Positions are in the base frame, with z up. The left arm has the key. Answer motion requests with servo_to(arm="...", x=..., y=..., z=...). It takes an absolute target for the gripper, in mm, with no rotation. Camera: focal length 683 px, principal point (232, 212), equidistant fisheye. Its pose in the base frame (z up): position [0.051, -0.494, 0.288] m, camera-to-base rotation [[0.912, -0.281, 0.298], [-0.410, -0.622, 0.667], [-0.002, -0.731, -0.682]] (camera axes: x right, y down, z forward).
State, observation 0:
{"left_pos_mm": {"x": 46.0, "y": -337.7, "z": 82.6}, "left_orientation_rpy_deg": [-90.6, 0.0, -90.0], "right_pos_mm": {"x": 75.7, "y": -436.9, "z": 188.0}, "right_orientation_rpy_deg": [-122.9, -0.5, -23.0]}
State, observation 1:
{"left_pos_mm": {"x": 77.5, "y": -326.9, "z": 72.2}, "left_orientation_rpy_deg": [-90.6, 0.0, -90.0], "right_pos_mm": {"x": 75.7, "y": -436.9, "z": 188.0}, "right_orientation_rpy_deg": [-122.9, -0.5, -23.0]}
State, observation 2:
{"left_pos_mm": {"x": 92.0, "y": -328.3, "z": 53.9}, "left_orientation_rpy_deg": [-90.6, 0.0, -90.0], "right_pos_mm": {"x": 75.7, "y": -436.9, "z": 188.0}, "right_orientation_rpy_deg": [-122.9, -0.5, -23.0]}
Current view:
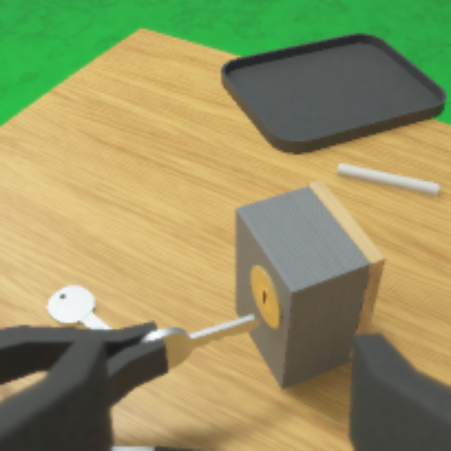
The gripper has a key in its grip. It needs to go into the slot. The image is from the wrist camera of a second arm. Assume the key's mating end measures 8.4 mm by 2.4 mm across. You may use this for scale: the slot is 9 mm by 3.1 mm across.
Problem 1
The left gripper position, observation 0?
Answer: {"x": 46.0, "y": -337.7, "z": 82.6}
